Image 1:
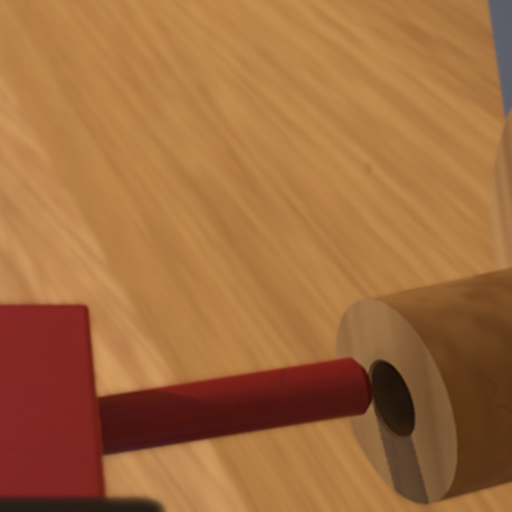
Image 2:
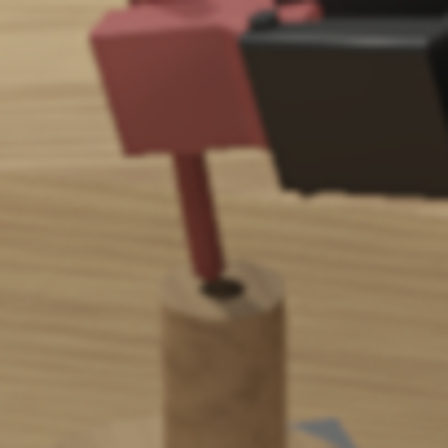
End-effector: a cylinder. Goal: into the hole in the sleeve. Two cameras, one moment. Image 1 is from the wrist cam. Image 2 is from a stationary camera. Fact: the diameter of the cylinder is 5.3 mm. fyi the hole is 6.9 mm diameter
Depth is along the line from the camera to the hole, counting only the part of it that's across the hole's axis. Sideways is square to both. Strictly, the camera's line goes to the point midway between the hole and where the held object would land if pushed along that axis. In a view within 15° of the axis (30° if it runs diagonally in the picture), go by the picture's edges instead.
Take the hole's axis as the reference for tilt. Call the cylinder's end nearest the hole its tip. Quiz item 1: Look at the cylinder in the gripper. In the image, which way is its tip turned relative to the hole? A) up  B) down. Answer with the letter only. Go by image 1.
B
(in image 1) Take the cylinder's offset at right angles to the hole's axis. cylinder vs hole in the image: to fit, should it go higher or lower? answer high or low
low
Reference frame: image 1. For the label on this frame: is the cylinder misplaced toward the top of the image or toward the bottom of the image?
Top
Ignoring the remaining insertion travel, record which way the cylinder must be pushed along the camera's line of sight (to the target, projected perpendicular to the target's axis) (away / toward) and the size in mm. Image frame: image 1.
Toward, 1 mm
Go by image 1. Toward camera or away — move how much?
1 mm toward the camera.
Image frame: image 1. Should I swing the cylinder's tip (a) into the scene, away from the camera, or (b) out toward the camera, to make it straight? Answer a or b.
a
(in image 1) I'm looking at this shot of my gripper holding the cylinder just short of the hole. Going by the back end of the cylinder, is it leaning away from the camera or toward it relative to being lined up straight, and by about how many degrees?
Away from the camera, 7°
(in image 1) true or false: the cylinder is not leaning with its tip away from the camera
true
